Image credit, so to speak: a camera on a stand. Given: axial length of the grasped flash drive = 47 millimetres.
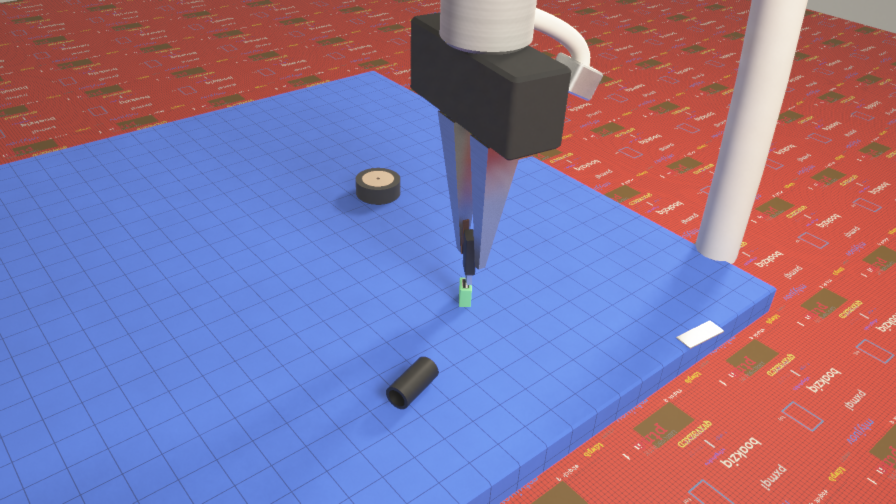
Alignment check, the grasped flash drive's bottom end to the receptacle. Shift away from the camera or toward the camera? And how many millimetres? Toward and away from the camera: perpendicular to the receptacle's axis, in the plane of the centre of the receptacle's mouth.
1.0 mm toward
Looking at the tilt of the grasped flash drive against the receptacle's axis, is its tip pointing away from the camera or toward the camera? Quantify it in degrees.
1.1° away
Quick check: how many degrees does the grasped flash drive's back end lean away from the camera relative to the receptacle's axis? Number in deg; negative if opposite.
-1.1
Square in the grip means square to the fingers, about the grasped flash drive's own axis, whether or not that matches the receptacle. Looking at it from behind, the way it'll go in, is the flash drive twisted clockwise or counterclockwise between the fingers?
clockwise
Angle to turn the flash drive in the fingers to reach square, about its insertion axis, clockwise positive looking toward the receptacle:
-25.1°
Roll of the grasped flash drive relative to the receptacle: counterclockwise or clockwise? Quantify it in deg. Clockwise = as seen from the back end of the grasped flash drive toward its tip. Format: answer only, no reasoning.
5.5° counterclockwise
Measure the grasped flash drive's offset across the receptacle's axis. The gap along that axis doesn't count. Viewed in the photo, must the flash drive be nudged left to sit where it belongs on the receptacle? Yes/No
Yes
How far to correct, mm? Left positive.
2.1 mm
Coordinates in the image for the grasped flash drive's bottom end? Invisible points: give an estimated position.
(468, 280)
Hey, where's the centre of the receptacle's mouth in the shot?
(465, 283)
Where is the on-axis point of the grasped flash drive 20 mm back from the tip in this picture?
(469, 261)
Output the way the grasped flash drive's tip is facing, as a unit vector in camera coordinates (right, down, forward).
[-0.01, 0.81, 0.59]
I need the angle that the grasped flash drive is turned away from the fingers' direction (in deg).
1.9
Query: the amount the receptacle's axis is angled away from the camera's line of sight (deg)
52.8
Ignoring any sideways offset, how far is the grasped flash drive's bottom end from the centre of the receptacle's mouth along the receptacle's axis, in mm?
2.3 mm
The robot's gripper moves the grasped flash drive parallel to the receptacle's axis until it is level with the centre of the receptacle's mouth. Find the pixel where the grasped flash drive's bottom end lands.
(468, 283)
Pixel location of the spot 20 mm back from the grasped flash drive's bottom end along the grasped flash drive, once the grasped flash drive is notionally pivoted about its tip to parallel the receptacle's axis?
(469, 261)
